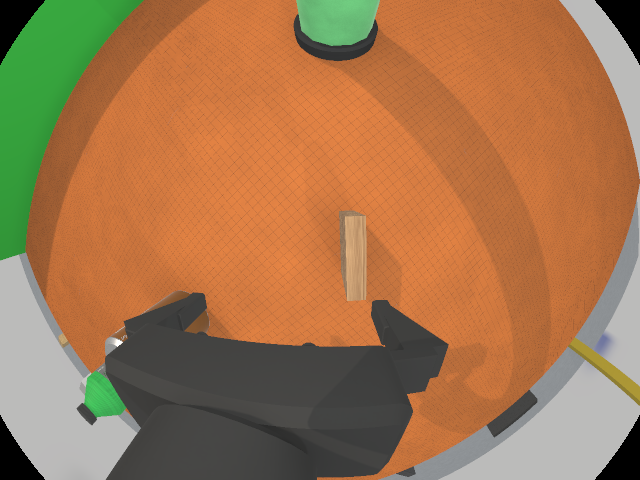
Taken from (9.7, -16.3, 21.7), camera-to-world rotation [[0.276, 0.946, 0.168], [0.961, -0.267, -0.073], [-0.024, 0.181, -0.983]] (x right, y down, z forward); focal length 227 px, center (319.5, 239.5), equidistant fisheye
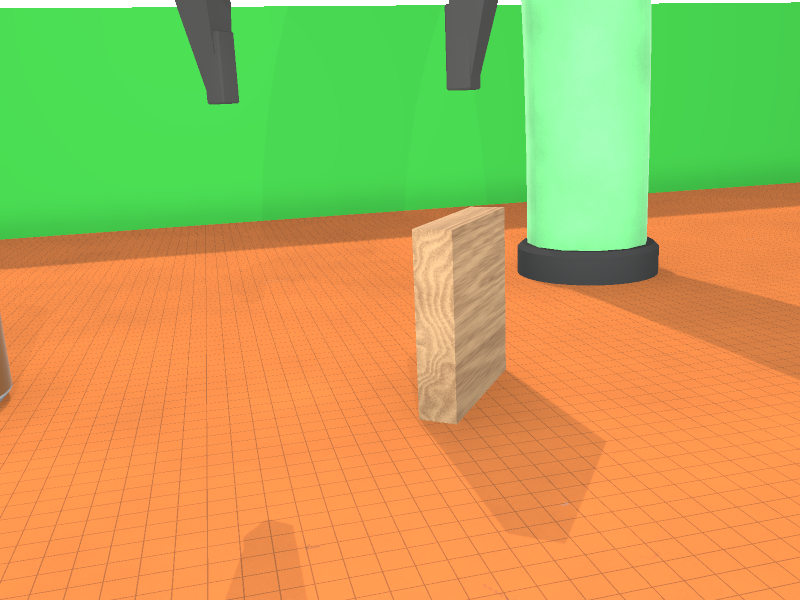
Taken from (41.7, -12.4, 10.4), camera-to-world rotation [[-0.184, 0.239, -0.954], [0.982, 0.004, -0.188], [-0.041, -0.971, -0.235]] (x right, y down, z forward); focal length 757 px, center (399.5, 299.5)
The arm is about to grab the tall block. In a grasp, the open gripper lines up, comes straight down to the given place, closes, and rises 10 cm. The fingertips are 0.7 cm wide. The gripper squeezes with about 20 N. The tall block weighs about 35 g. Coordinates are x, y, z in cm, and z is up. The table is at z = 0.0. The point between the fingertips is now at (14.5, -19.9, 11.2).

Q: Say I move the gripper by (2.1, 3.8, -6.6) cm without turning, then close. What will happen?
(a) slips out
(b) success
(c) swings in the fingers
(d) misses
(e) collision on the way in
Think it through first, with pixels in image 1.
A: Open fingertips: (294, 279) and (404, 279)
Their height above the table: 4.5 cm
Way in: clear.
The fingers overlap it by 2.2 cm from their tips.
Width at the pads: 1.4 cm
Once gripped, the pads press on it head-on.
Weight: about 35 g
Center of mass: (351, 249), 2.3 cm horizontally from the middle of where it's gripped
The pads can hold that.
Answer: b
